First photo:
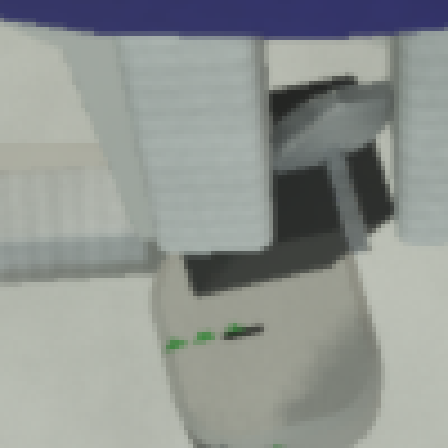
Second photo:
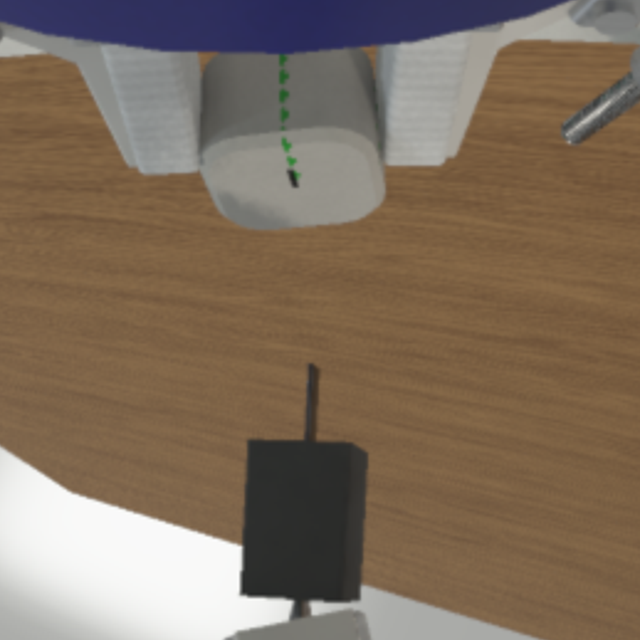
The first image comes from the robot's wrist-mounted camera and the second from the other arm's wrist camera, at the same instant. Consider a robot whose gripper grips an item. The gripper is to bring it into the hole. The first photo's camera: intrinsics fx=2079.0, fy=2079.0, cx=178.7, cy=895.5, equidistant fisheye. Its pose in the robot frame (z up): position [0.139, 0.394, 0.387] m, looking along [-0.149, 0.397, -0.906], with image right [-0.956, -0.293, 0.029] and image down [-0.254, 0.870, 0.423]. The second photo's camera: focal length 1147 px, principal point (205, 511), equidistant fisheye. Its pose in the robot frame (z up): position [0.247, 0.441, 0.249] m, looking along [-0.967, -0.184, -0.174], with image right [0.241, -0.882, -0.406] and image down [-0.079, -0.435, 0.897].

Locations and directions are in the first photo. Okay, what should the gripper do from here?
Swing the item's rear end 16° left and 2° up in the image, pivoting on its tip. Roll it 2° clockwise, as seen from its rear end. Shift the item 2.2 mm down in the image. Then slide it straight in.
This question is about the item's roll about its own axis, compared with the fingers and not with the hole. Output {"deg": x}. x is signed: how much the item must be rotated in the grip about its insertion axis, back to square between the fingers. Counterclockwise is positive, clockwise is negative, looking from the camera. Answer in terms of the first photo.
{"deg": -14}
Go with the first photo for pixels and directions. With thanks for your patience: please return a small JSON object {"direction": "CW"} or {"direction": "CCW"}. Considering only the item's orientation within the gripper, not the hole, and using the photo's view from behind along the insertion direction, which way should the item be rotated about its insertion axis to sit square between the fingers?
{"direction": "CW"}
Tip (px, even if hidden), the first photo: (223, 240)
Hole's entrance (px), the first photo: (243, 332)
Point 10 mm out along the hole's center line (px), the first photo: (237, 309)
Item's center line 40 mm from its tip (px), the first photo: (346, 111)
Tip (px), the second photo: (313, 366)
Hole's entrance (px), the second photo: (292, 178)
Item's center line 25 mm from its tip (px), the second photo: (302, 583)
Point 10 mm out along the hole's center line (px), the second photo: (293, 245)
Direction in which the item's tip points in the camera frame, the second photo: [0.06, -1.00, 0.04]
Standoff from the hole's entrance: 26.4 mm
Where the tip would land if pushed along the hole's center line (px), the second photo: (310, 177)
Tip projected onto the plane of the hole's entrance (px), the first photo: (239, 311)
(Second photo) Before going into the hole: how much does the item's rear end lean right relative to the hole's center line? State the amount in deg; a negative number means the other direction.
-3
